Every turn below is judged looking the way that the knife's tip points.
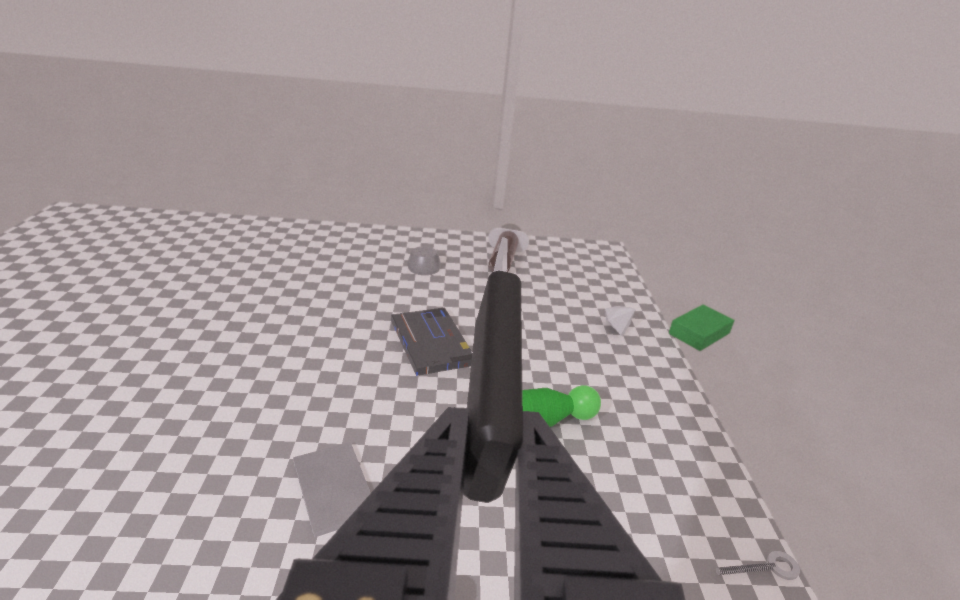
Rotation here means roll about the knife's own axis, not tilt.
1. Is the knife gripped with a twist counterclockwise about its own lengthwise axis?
no

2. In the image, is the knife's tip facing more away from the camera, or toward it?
away

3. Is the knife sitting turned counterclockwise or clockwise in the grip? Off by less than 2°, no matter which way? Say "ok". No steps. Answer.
clockwise
